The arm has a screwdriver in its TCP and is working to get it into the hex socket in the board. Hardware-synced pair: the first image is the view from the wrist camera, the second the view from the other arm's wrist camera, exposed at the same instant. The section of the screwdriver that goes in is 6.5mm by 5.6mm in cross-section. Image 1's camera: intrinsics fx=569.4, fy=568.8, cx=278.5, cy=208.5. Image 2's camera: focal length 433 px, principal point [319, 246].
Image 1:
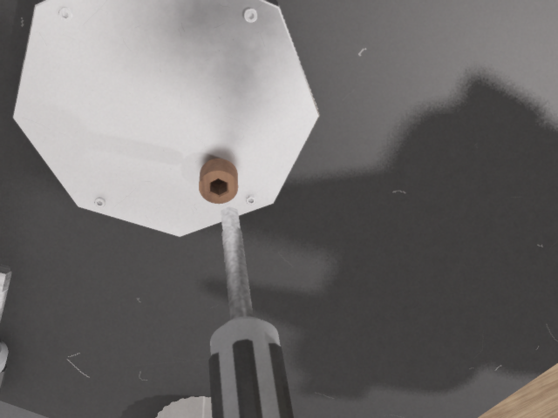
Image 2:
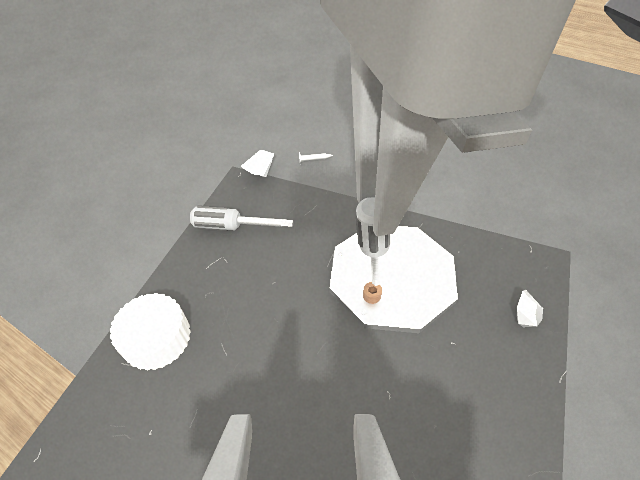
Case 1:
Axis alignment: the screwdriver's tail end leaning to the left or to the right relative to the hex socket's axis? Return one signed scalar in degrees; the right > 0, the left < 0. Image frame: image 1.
5
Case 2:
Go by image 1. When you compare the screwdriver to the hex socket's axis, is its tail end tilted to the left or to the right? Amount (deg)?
right, 5 degrees
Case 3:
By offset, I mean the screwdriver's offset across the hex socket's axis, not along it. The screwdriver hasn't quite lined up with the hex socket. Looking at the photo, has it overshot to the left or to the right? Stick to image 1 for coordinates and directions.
It has overshot to the right.
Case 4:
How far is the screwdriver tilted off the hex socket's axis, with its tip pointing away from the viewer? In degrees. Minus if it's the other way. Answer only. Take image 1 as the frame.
-7
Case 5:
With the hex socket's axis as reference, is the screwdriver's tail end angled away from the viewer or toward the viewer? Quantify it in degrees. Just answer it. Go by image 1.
away, 7 degrees
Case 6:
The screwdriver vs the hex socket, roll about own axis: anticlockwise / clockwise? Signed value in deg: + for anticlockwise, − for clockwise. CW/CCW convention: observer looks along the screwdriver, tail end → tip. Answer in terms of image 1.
0
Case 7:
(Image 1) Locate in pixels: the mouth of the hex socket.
[218, 187]
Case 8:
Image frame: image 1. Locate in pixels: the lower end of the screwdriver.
[229, 212]
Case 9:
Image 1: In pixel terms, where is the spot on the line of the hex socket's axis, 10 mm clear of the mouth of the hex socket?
[217, 203]
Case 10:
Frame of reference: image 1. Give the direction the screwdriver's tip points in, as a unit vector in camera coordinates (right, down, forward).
[-0.14, -0.67, 0.73]
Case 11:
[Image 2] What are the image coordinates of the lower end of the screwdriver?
[376, 282]
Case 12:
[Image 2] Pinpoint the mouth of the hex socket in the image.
[372, 289]
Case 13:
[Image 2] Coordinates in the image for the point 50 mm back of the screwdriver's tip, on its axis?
[374, 245]
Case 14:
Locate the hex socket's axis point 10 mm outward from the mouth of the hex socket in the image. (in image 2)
[373, 282]
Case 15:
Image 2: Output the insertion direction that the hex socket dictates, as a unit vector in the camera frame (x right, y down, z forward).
[0.02, 0.62, 0.79]
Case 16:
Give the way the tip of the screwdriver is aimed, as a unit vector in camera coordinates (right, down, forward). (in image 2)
[0.13, 0.52, 0.84]
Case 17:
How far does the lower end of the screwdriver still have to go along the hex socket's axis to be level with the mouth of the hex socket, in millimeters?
15.8 mm
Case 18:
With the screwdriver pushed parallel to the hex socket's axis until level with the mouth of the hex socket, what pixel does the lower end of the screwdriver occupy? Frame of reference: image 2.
[374, 293]
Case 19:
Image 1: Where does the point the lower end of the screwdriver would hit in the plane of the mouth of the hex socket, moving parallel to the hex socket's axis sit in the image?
[229, 187]
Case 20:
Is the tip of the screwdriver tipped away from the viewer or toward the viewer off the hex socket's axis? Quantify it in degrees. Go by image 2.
away, 8 degrees
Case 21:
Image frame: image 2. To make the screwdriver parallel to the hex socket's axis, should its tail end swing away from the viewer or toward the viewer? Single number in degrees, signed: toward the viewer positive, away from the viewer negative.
-8
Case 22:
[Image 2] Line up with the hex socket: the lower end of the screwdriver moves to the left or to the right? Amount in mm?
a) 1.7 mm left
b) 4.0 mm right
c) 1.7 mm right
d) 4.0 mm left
a
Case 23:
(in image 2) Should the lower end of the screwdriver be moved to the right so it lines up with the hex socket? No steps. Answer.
no
